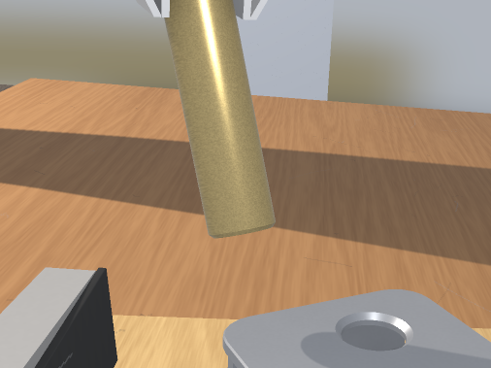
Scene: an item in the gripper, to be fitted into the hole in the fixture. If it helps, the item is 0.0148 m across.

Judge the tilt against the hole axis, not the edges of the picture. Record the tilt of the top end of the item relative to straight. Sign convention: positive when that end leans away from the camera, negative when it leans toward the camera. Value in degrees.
16°
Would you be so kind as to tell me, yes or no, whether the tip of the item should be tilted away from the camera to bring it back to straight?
Yes
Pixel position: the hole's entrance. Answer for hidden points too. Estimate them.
(374, 330)
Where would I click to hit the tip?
(243, 232)
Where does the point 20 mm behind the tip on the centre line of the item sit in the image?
(225, 141)
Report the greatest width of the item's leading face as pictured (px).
60
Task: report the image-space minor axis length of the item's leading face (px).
4
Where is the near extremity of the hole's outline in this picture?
(376, 347)
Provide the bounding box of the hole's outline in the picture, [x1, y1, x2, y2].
[341, 314, 407, 347]
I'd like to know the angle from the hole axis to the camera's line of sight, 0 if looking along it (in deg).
61
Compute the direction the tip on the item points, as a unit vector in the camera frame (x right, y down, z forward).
[0.17, 0.98, 0.12]
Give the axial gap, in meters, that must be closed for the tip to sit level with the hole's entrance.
0.022 m
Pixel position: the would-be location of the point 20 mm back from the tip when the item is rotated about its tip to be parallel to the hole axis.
(245, 143)
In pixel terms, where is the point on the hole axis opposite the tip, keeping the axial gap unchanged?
(383, 243)
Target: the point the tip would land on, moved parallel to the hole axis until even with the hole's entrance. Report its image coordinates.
(241, 321)
